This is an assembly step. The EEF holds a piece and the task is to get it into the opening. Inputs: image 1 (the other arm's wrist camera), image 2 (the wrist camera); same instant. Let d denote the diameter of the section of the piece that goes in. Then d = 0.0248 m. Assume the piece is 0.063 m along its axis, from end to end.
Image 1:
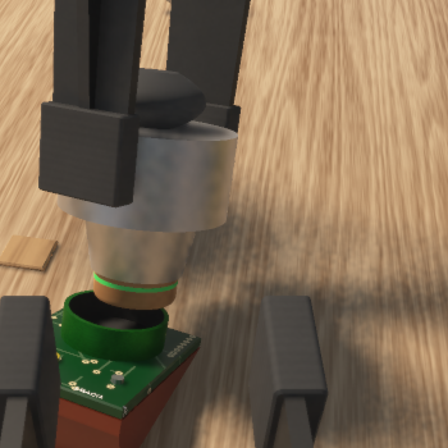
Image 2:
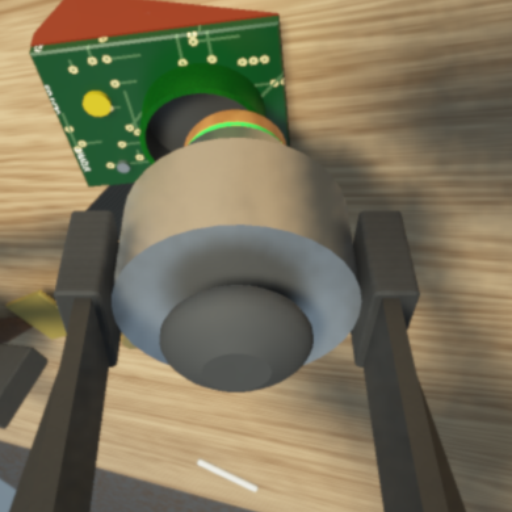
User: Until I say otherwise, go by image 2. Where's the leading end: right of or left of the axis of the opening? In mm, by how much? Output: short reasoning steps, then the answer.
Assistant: Leading end at (235, 150), opening at (203, 140)
Gap along the axis ≈ 2.7 mm
Pushed straight in, it lands at (235, 142)
Its miss has a component of 31.8 px right
Scale that way ≈ 4.11 px/mm
Offset = 31.8 / 4.11 = 7.7 mm
So: right, 7.7 mm

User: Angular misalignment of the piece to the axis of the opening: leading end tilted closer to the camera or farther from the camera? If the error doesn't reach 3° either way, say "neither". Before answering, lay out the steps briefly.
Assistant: If it were straight, the piece would be seen about 43° from end-on
It's seen about 39° from end-on
Its back end leans 43 - 39 = 4° closer to the camera, so its leading end points farther from the camera
So: farther

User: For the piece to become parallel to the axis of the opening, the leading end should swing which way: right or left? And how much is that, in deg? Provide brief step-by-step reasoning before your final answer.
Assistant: Leading end at (235, 150)
50 mm back along its center line: (236, 316)
If it were straight, that would be at (237, 325)
The difference has a component of 1.8 px left
At about 5.12 px/mm, that's 1.8 / 5.12 = 0.4 mm
Its back end leans asin(0.4 / 50) = 0° that way
So: 0°
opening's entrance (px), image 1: (116, 309)
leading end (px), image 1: (134, 295)
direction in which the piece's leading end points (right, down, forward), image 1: [-0.10, 0.90, 0.43]
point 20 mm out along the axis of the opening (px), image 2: (201, 201)
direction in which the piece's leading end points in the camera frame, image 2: [0.00, -0.77, 0.64]
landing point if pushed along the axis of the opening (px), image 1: (133, 304)

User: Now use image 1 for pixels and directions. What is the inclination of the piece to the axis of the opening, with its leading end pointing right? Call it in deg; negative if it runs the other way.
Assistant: 3
